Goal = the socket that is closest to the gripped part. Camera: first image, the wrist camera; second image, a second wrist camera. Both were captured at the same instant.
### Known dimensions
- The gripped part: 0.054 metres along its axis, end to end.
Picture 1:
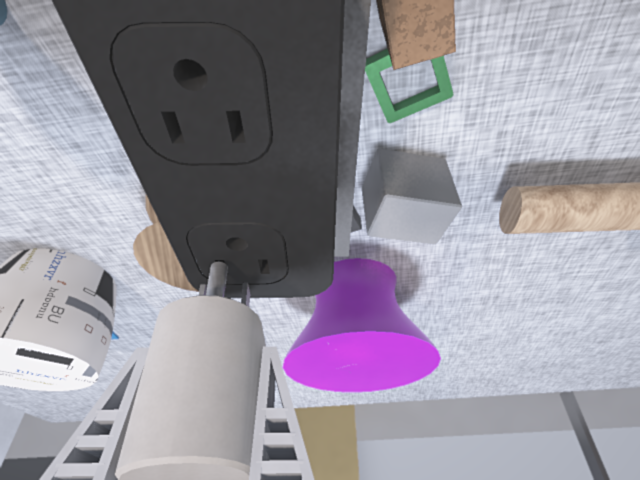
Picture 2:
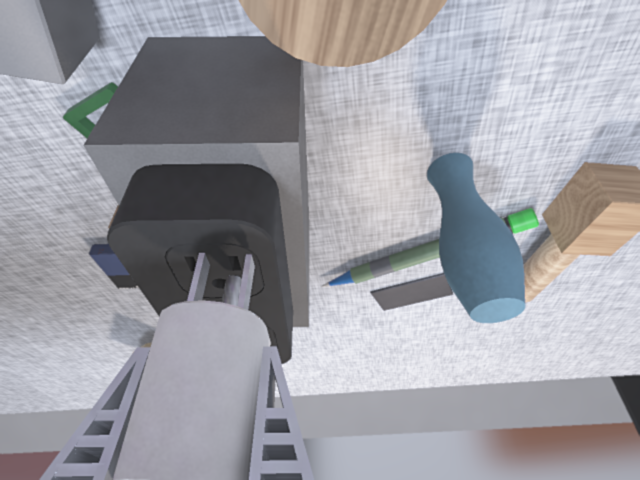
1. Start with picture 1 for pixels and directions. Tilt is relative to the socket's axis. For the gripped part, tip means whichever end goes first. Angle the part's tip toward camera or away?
toward
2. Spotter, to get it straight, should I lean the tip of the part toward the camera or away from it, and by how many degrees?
Toward the camera, 5°
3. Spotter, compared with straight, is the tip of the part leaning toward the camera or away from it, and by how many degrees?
Away from the camera, 5°
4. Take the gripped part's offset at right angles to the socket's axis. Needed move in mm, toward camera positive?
8.1 mm
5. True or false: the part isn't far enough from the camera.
False
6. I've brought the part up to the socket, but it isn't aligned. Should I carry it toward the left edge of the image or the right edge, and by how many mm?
The right edge, 3.8 mm
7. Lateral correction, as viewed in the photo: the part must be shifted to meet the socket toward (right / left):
Right
